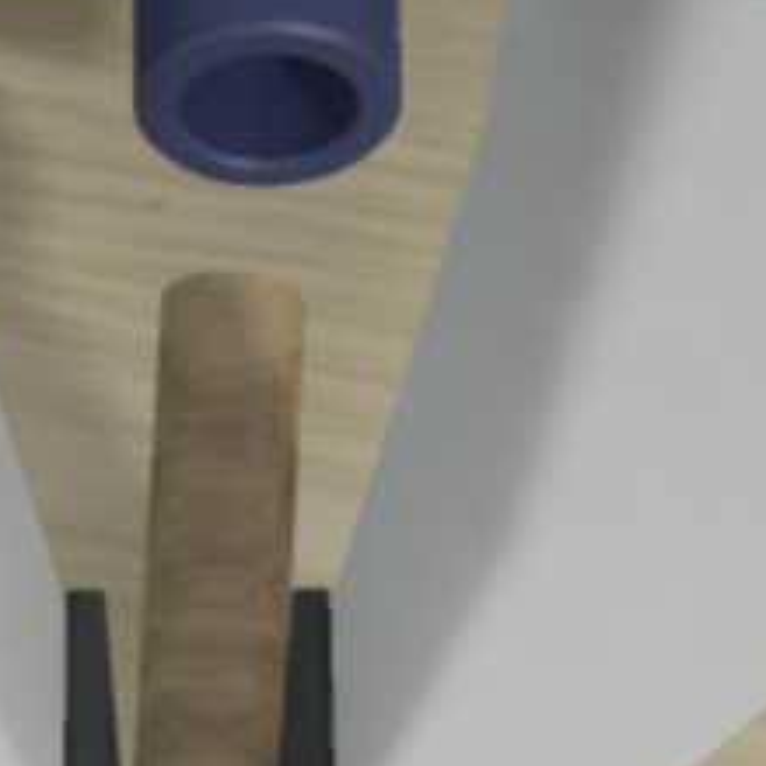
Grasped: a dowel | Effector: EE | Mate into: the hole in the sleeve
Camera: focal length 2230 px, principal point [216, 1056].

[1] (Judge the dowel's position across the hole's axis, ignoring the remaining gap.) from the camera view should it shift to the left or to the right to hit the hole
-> to the right
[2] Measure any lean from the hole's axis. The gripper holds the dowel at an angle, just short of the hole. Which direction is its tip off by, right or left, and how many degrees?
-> Right, 4 degrees
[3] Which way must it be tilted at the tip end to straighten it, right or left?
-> left
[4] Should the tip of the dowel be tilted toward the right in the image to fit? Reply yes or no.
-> no
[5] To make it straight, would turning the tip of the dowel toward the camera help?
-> No
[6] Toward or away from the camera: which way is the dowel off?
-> Away from the camera
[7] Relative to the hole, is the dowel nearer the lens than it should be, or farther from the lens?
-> Farther
